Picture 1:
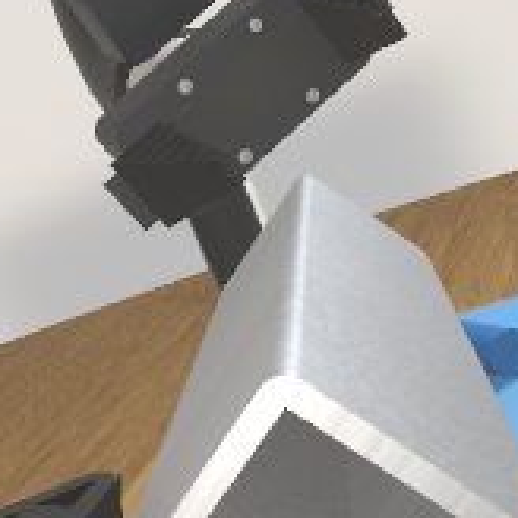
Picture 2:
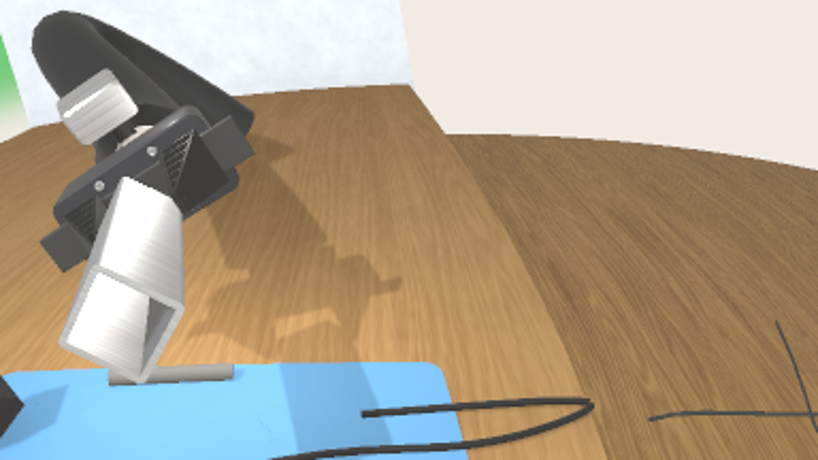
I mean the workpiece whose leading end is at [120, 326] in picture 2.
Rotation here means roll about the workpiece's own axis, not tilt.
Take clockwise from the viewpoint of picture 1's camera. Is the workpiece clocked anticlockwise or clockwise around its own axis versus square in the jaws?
Clockwise

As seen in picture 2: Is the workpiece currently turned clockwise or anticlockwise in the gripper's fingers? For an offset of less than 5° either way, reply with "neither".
Anticlockwise
